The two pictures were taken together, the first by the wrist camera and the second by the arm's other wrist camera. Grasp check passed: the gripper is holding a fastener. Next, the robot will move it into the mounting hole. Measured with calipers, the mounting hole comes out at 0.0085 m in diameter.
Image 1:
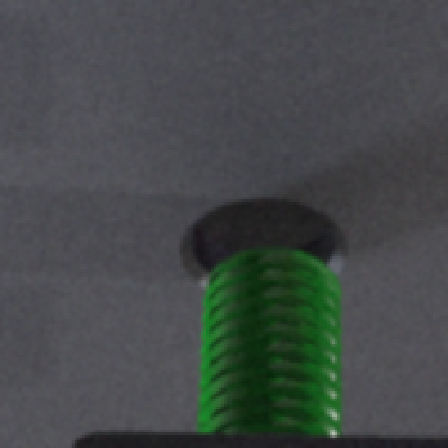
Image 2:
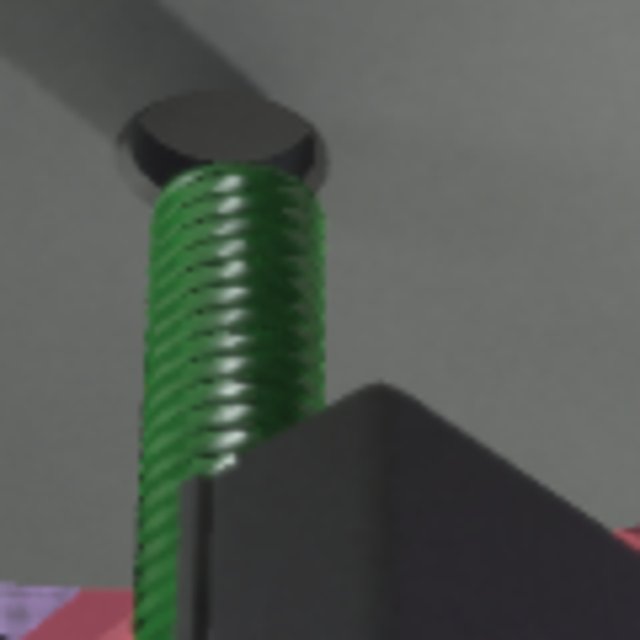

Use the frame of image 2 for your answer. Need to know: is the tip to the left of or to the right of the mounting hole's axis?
right

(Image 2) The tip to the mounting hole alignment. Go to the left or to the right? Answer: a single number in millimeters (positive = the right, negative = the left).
-0.9

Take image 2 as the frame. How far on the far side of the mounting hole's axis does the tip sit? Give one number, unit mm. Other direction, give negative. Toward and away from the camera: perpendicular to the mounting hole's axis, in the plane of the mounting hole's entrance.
-0.3

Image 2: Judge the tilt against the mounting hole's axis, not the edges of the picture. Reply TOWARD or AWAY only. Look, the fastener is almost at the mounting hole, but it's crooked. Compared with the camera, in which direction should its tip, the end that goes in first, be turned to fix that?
TOWARD

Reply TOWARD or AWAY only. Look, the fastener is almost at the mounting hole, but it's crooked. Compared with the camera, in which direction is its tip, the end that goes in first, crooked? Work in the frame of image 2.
AWAY
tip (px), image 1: x=273, y=290
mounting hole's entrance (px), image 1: x=264, y=252
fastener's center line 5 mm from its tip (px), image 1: x=271, y=357
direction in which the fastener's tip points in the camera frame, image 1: [0.01, -0.74, 0.67]
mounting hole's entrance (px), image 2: x=221, y=160
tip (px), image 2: x=238, y=216
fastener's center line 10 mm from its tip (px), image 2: x=234, y=392
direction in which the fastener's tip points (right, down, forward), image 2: [0.01, -0.74, 0.67]
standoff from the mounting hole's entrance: 3.4 mm
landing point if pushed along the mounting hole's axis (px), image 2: x=242, y=157
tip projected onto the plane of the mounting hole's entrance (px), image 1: x=272, y=243

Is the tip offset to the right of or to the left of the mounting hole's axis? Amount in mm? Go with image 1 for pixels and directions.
0.5 mm right
